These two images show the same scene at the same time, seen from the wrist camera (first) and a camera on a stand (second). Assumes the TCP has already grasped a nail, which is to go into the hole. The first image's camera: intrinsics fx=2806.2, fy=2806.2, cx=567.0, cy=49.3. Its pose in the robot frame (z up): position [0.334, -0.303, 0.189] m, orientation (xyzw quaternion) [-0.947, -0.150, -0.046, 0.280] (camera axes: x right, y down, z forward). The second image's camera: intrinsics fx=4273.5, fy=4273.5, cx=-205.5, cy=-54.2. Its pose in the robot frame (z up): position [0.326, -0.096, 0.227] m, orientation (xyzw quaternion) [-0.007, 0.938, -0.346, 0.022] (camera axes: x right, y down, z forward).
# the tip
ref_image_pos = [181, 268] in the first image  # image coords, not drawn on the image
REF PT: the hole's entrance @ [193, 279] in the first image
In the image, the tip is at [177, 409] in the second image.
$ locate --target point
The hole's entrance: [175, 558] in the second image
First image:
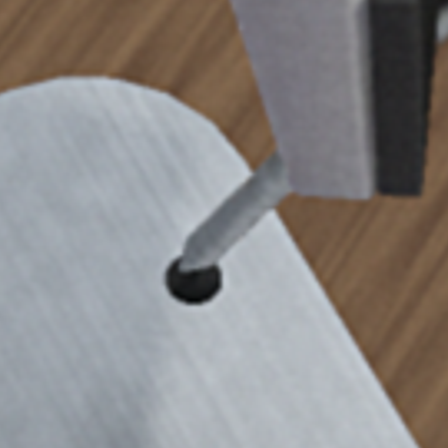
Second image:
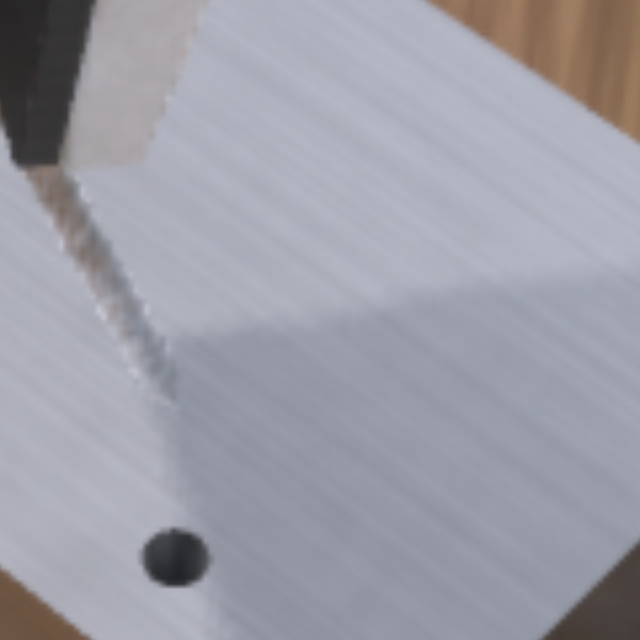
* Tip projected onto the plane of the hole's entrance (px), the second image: [172, 498]
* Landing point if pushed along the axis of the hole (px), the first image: [174, 330]
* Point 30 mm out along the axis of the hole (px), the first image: [225, 36]
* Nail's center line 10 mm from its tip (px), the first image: [243, 208]

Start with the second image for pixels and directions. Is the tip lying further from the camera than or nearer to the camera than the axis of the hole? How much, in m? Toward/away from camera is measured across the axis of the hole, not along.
0.004 m further

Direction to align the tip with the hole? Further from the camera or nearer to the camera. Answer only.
Nearer

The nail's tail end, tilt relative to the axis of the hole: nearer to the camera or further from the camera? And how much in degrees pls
2.6° nearer

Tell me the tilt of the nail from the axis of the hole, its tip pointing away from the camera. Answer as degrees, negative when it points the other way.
2.6
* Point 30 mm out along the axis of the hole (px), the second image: [194, 232]

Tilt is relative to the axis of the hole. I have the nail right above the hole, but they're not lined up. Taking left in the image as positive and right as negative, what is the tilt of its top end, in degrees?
18.3°

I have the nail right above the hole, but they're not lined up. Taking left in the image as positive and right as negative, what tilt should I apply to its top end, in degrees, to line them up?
-18.3°
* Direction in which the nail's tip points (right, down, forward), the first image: [-0.47, 0.41, 0.78]
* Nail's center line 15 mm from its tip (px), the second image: [94, 257]
